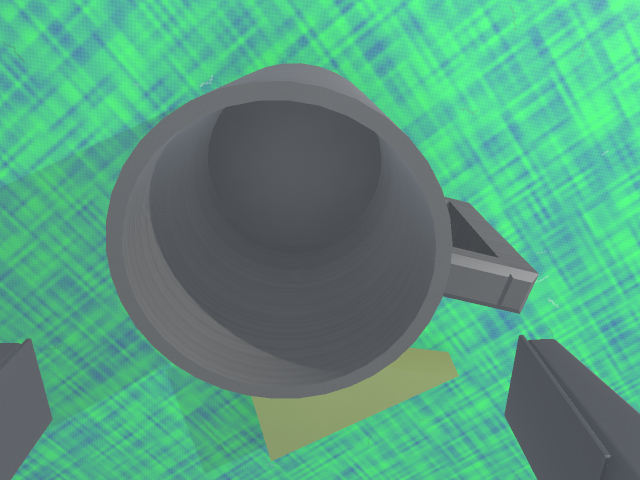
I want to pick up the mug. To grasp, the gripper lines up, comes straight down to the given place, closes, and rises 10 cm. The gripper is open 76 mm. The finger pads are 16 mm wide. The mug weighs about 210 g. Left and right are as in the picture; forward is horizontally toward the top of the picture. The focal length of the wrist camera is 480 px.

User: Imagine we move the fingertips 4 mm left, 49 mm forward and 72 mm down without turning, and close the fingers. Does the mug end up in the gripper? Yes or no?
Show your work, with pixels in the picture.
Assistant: Open fingertips: (129, 49) and (419, 49)
Their height above the table: 52 mm
Way in: clear.
The fingers overlap it by 41 mm from their tips.
They meet a corner or a slope.
That's too steep for friction to hold.
Answer: No

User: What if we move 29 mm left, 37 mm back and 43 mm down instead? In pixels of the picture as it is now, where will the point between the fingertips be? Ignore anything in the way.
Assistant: (186, 388)

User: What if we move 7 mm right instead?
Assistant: (321, 378)

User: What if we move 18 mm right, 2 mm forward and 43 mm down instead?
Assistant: (363, 259)

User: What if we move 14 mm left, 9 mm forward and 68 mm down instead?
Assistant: (242, 201)

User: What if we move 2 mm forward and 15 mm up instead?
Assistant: (269, 436)

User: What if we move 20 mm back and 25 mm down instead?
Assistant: (288, 380)
